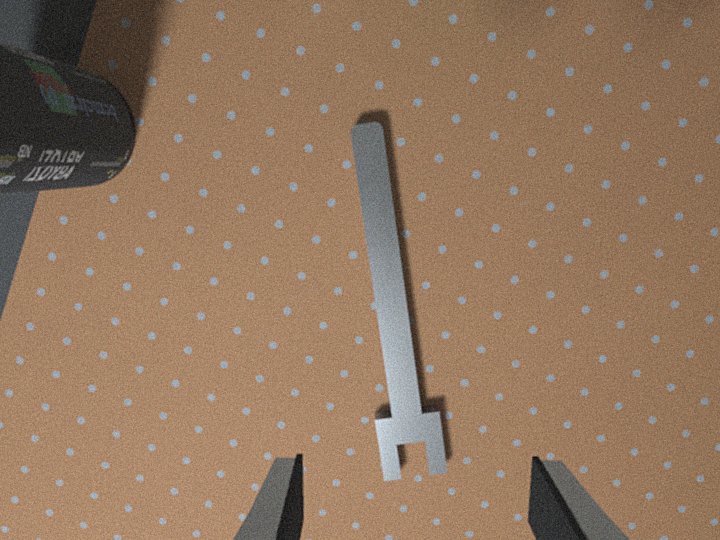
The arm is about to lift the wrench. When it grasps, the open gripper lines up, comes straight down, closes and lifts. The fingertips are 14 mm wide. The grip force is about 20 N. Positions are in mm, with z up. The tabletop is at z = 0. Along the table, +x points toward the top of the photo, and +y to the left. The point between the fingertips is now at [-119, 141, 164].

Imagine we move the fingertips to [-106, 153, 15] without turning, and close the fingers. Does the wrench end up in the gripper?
No

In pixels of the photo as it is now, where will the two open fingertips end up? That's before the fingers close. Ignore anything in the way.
[315, 273] and [410, 273]

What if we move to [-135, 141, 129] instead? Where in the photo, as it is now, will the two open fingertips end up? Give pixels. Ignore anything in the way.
[320, 465] and [486, 467]

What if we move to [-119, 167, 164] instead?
[171, 485] and [395, 487]
